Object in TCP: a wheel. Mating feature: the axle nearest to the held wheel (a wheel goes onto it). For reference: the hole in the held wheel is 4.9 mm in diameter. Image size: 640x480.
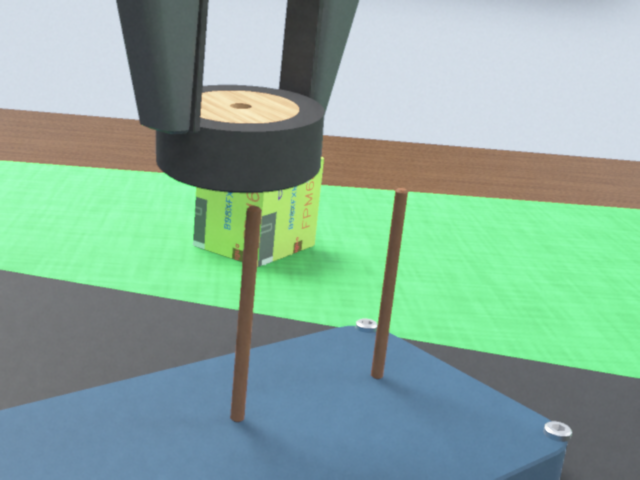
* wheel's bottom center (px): (239, 164)
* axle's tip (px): (254, 207)
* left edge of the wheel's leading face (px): (156, 160)
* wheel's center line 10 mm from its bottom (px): (240, 122)
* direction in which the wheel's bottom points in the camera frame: [-0.07, 0.91, 0.41]
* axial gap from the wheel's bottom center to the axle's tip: 9.4 mm
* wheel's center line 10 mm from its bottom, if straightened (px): (242, 121)
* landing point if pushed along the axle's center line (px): (236, 204)
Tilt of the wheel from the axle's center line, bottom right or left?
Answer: right
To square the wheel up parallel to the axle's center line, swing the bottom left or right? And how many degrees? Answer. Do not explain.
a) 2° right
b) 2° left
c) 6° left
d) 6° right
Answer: b
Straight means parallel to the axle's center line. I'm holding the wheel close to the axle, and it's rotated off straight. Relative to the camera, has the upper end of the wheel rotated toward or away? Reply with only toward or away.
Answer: toward
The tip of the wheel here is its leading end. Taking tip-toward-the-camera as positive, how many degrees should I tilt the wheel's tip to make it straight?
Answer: 6 degrees
